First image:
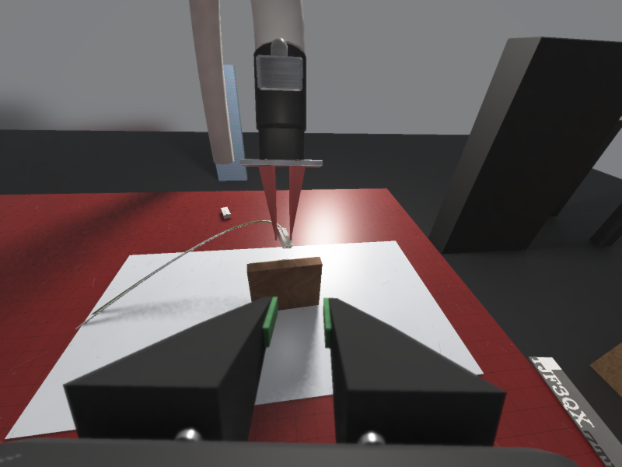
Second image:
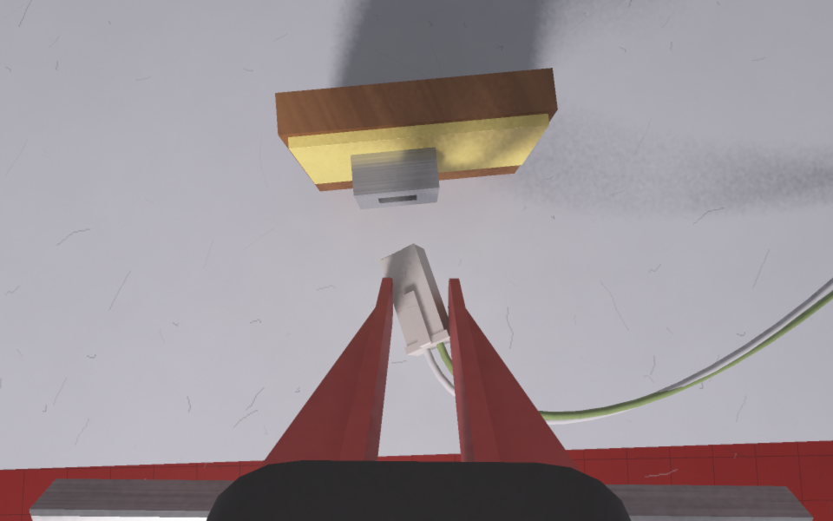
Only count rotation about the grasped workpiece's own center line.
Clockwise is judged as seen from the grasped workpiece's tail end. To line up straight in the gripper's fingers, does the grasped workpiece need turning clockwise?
Yes
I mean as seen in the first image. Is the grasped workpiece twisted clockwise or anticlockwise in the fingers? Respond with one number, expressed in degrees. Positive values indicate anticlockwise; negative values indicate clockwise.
-26
